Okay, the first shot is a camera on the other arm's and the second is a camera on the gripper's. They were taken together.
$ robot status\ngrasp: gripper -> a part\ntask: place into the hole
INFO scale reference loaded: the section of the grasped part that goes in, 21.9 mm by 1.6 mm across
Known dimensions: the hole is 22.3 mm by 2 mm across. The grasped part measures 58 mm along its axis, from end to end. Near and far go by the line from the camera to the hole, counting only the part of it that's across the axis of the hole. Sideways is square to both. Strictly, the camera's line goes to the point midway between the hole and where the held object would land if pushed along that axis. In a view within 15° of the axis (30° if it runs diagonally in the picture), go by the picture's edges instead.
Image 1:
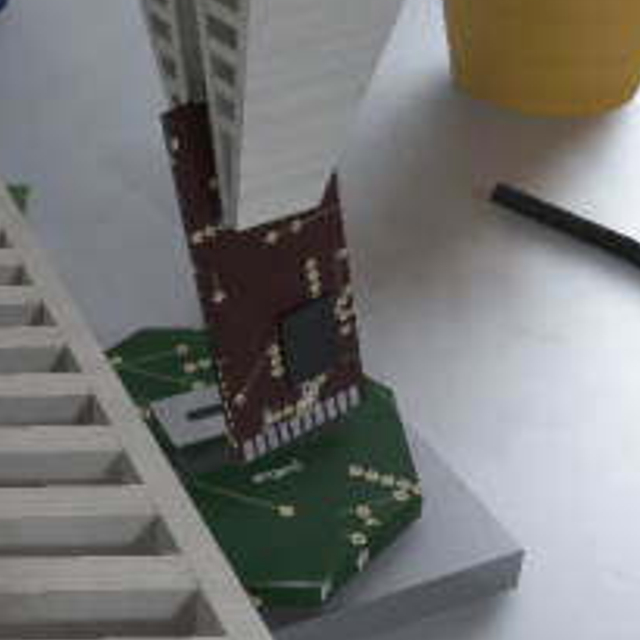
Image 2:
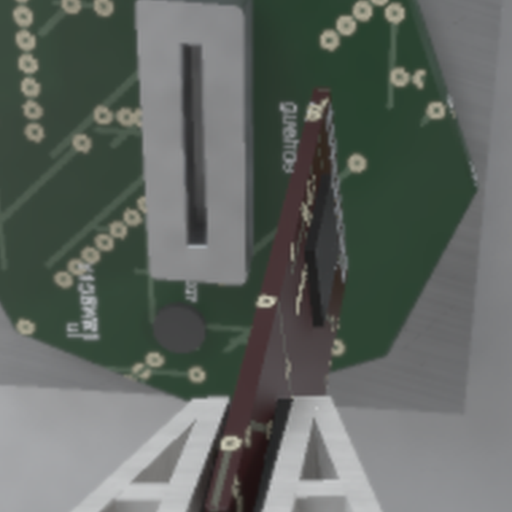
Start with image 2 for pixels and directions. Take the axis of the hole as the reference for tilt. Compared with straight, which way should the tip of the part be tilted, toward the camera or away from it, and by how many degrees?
Away from the camera, 10°
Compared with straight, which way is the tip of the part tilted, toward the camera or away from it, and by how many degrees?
Toward the camera, 10°
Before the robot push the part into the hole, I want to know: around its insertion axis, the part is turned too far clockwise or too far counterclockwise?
Too far counterclockwise
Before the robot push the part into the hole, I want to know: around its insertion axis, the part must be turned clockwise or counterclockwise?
Clockwise
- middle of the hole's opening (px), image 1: (251, 399)
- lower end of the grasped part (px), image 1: (300, 431)
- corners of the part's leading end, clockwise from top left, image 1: (233, 461), (359, 395), (366, 401), (239, 467)
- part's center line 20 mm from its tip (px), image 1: (282, 325)
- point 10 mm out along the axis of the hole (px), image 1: (253, 349)
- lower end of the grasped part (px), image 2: (331, 184)
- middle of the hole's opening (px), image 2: (193, 150)
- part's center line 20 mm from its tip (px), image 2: (307, 298)
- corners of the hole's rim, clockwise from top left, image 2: (180, 45), (200, 46), (205, 246), (188, 245)
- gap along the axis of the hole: 6 mm
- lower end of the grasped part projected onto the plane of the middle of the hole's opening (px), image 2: (336, 162)
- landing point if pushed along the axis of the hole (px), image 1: (299, 462)
